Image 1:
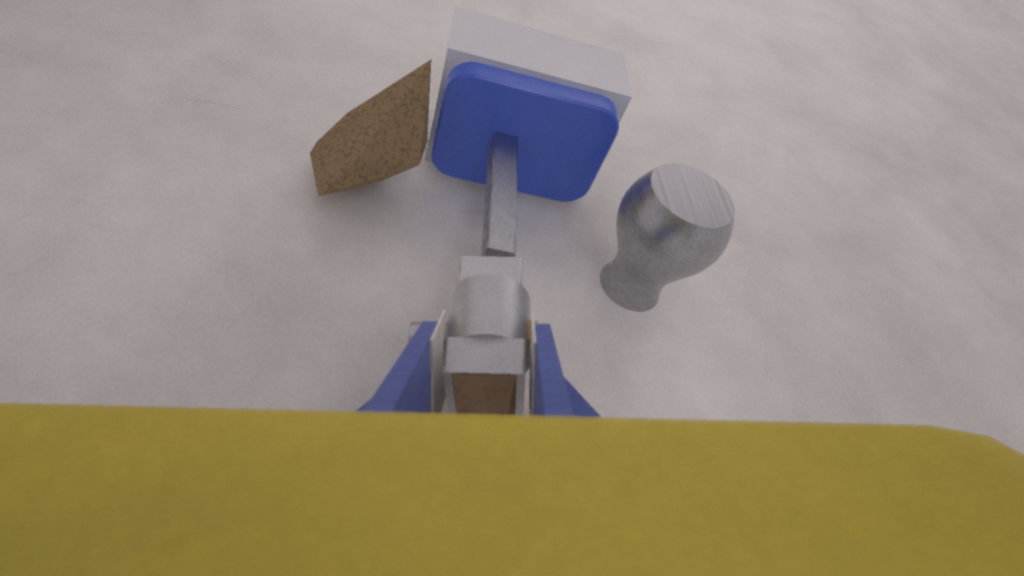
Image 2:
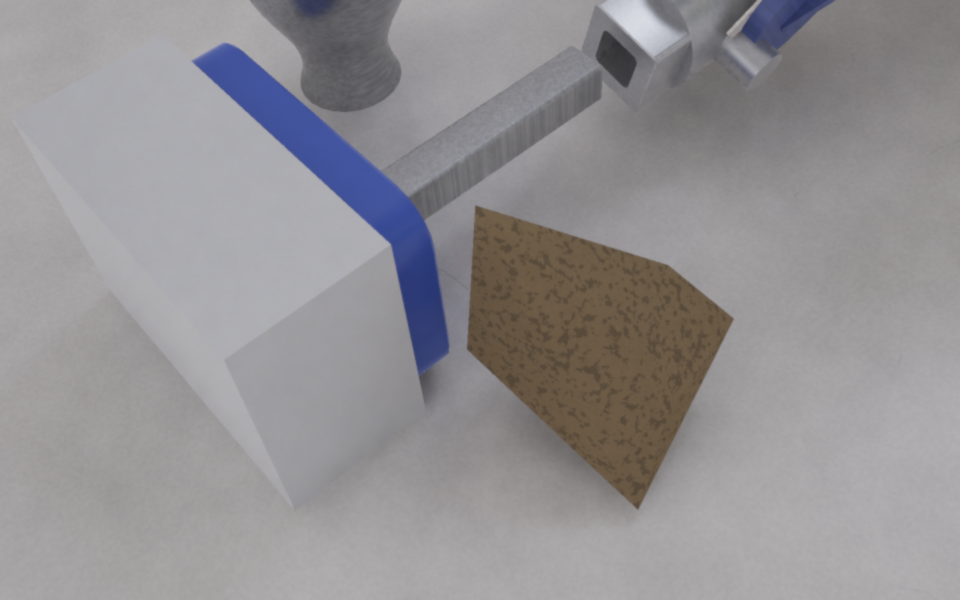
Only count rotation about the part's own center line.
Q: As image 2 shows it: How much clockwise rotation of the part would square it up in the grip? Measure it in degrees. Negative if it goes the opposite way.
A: 0
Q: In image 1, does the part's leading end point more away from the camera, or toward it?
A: away
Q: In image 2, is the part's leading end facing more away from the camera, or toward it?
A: toward
